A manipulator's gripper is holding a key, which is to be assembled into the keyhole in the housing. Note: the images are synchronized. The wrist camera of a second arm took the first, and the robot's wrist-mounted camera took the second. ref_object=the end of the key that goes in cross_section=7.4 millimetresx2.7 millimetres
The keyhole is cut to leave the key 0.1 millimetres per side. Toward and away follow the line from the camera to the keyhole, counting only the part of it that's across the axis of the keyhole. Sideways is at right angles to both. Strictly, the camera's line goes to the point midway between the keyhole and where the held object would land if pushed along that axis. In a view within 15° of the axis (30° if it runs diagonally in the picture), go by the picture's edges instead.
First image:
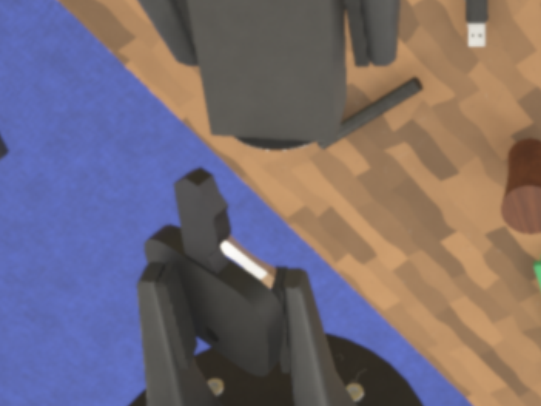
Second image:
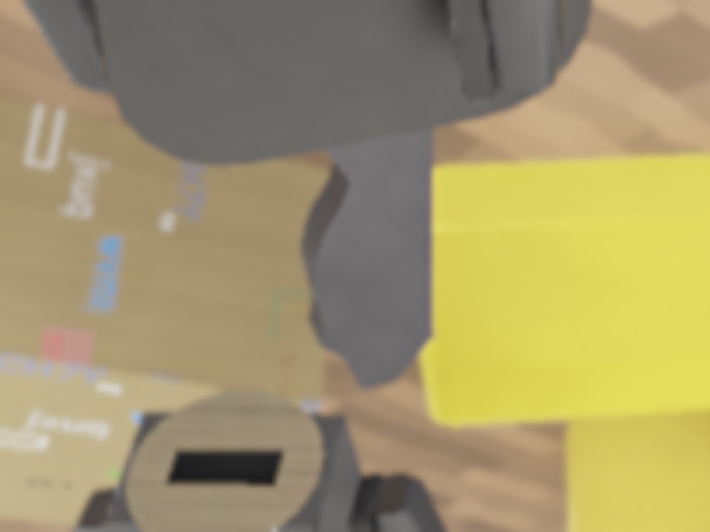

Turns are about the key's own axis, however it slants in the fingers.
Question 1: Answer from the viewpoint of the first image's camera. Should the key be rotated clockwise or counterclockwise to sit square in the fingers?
Counterclockwise
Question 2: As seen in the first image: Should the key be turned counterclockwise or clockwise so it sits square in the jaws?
Counterclockwise
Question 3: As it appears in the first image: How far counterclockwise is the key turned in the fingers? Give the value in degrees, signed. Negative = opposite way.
-29
